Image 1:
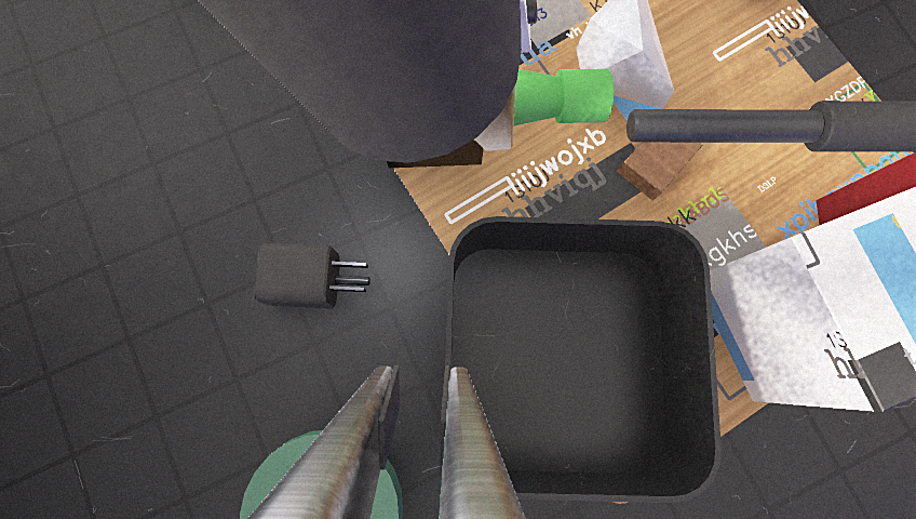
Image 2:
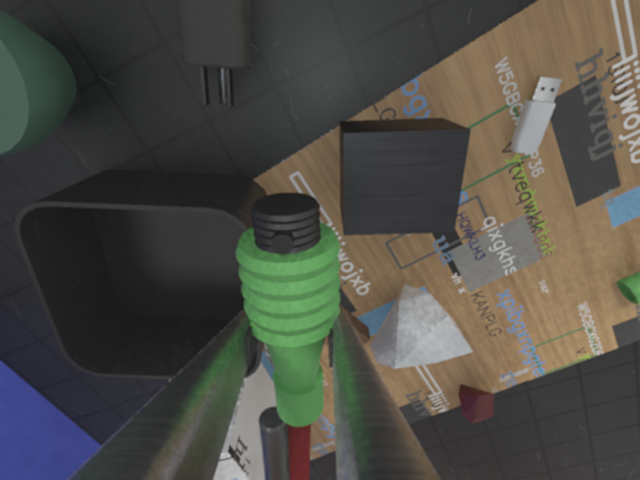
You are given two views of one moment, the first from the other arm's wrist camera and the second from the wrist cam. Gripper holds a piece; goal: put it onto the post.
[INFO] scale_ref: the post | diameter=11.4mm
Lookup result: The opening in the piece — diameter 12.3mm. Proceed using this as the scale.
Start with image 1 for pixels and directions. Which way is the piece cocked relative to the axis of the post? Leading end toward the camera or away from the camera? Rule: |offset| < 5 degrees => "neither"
neither
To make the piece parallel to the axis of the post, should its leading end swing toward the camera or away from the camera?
Toward
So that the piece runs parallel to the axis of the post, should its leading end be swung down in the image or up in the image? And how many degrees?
Down, 1 degree
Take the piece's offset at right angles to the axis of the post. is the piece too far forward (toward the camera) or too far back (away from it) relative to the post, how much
too far back, 5 mm
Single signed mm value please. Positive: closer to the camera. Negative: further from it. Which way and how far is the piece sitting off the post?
-5
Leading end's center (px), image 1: [606, 95]
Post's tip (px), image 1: [630, 125]
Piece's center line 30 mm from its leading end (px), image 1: [522, 97]
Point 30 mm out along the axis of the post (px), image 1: [545, 125]
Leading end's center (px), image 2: [300, 404]
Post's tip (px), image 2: [272, 417]
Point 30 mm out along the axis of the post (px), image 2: [268, 362]
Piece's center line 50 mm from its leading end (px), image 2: [292, 301]
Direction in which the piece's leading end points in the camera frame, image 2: [0.02, 0.89, 0.46]
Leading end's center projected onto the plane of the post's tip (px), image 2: [300, 418]
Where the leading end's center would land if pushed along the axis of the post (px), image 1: [628, 96]
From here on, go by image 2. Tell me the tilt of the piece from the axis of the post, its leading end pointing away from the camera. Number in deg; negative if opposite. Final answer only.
1
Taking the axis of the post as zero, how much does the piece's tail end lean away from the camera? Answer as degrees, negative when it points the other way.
-1
